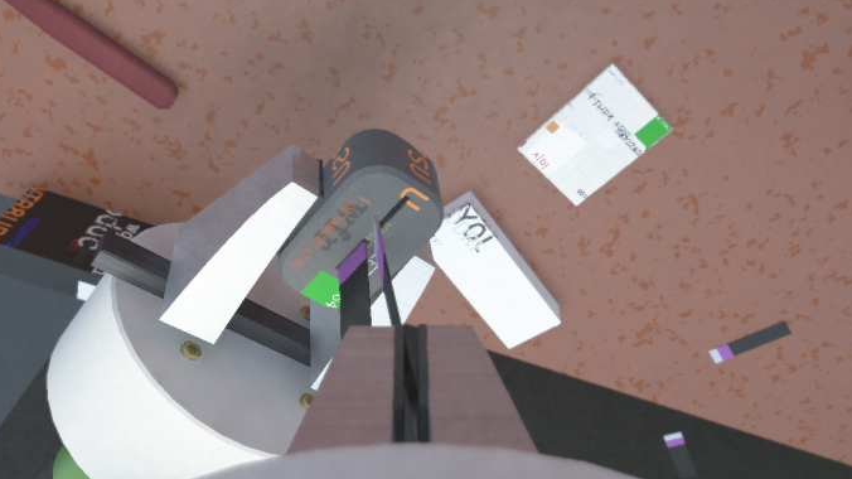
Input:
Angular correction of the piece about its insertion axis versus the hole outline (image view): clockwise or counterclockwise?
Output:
clockwise

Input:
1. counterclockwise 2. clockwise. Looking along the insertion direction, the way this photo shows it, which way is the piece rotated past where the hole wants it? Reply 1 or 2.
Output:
1

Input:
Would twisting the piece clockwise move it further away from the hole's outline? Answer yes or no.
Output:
No

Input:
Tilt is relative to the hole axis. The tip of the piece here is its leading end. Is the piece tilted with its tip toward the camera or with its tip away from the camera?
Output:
It's tilted 5.5° with its tip toward the camera.

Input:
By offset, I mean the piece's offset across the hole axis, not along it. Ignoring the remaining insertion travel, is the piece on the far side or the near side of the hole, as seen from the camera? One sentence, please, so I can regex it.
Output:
It is on the near side.

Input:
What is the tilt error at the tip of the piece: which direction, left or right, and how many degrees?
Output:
Left, 5.4°

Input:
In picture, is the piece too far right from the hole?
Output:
No

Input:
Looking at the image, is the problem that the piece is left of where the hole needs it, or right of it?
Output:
It's left of it.
